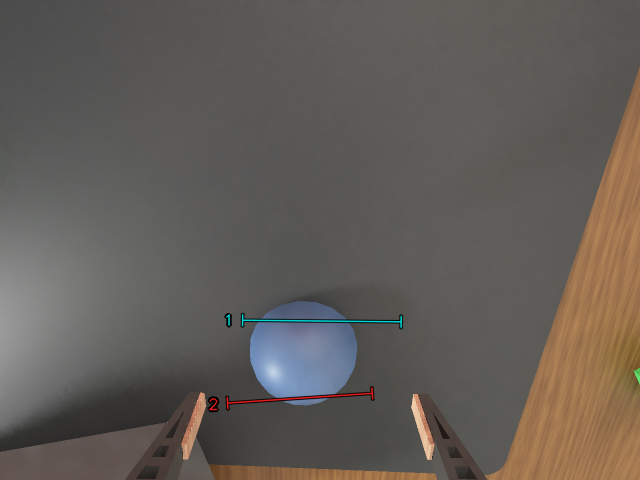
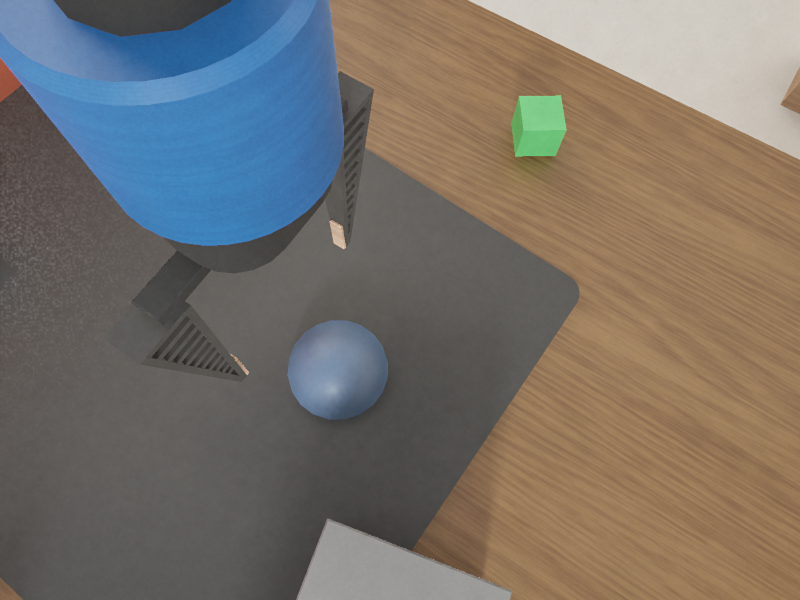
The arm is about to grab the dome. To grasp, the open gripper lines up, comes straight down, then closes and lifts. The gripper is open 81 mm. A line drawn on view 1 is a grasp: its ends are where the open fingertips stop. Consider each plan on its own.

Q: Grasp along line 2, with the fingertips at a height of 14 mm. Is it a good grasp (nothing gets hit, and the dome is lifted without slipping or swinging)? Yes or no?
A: No

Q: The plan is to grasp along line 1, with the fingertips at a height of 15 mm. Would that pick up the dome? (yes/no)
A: no
